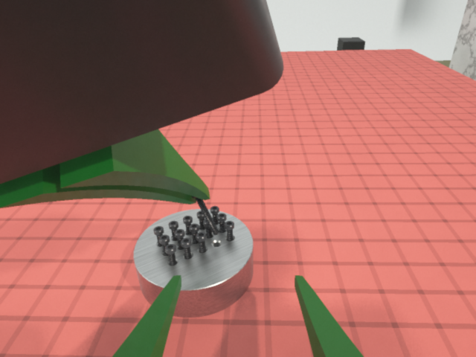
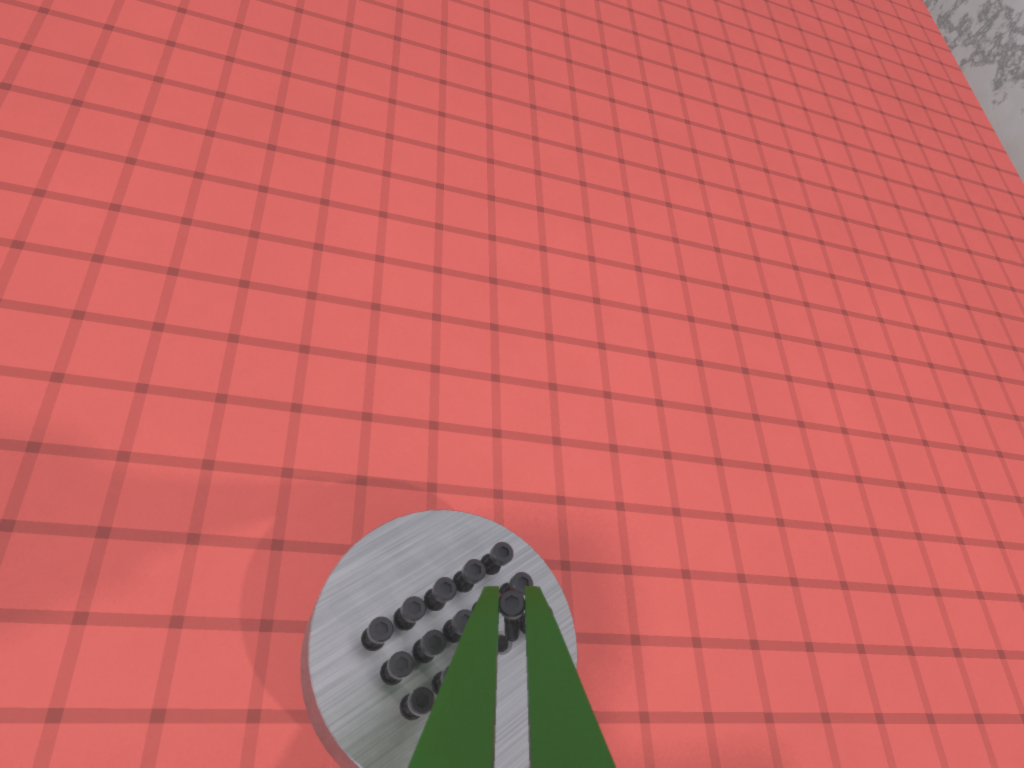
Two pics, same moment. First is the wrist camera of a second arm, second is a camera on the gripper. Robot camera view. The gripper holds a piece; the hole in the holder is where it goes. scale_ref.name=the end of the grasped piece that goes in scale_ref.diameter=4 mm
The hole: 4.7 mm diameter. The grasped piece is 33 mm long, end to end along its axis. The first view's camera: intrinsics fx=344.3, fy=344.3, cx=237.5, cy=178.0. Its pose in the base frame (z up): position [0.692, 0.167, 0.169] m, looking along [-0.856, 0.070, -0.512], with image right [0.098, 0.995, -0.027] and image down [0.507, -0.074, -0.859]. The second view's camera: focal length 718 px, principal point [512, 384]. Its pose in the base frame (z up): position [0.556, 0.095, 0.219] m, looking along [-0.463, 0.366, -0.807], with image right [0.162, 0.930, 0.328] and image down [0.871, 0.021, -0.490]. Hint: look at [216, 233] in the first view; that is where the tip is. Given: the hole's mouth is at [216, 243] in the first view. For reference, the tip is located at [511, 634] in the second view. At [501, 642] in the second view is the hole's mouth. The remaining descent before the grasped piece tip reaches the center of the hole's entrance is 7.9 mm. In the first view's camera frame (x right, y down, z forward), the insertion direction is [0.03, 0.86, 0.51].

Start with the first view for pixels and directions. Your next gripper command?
Swing the piece's back end 19 degrees right and 4 degrees toward the camera, pivoting on its tip. Shift the piece 0.5 mm toward the camera. Then push it straight in.
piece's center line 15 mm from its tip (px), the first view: [206, 214]
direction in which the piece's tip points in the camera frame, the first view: [0.35, 0.82, 0.46]
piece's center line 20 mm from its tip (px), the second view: [511, 616]
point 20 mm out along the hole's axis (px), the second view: [526, 627]
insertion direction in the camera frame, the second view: [-0.33, 0.49, 0.81]
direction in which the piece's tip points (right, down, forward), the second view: [0.00, 0.52, 0.85]
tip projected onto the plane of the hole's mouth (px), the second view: [502, 640]
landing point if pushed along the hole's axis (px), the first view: [217, 242]

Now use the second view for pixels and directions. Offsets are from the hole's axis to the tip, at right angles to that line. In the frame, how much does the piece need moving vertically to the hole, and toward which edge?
0.6 mm, toward the bottom edge

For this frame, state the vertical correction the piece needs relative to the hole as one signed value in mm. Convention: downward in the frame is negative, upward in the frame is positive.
-0.6 mm
